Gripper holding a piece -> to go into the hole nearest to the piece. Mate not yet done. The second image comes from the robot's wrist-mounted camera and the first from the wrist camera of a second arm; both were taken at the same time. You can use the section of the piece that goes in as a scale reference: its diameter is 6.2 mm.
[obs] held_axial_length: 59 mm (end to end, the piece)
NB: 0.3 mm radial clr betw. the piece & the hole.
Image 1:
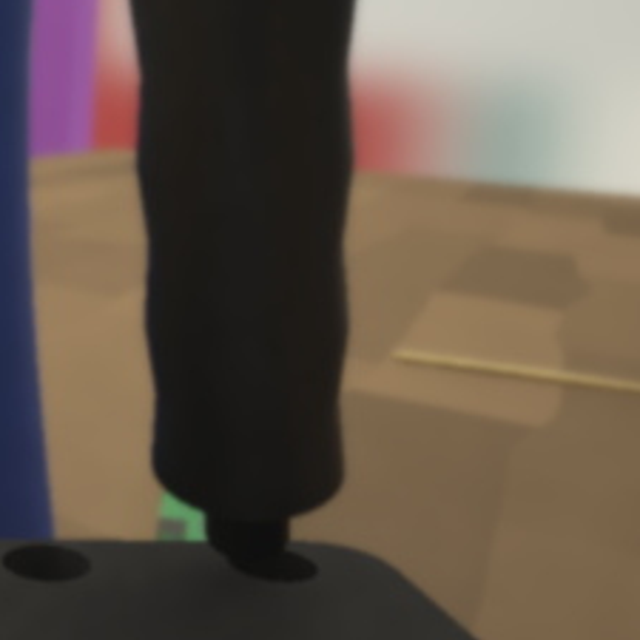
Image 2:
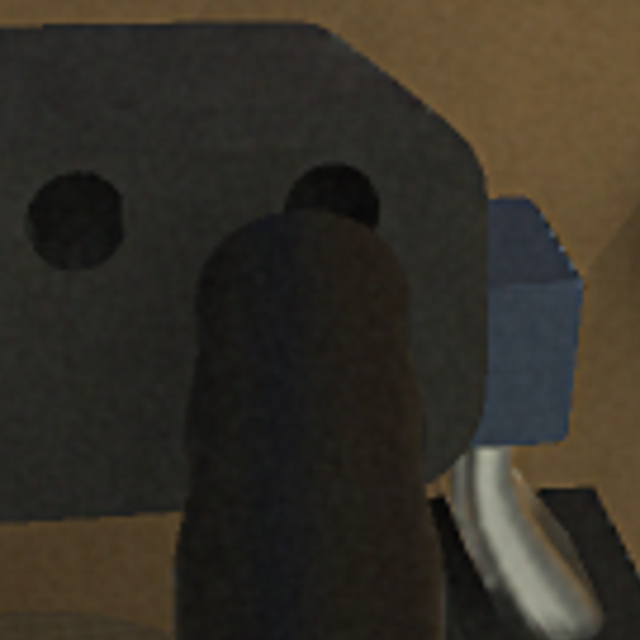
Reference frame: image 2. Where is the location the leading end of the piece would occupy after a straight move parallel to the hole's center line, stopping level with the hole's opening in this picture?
(294, 234)

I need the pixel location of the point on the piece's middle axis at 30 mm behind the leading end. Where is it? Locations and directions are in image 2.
(308, 581)

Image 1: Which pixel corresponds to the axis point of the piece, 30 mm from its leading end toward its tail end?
(242, 153)

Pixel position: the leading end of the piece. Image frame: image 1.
(246, 534)

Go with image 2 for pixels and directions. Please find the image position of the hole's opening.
(332, 212)

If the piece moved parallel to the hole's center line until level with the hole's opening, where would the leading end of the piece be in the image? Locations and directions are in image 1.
(244, 571)

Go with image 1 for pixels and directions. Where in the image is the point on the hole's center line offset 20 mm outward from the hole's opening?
(285, 304)

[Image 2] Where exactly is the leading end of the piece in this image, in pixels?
(301, 245)

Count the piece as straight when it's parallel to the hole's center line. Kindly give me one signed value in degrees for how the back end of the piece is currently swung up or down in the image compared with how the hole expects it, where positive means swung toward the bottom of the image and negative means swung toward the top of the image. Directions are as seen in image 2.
+17°

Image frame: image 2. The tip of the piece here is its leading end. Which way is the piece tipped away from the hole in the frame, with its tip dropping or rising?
rising

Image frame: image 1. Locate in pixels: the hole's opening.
(271, 563)

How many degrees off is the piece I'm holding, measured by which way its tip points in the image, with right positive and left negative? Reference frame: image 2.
9°

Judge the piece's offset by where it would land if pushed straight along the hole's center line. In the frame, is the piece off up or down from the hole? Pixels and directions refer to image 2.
down

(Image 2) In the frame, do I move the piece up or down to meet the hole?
up

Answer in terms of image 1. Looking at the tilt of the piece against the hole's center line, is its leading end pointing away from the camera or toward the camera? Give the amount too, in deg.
away, 19°

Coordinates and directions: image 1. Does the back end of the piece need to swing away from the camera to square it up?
Yes
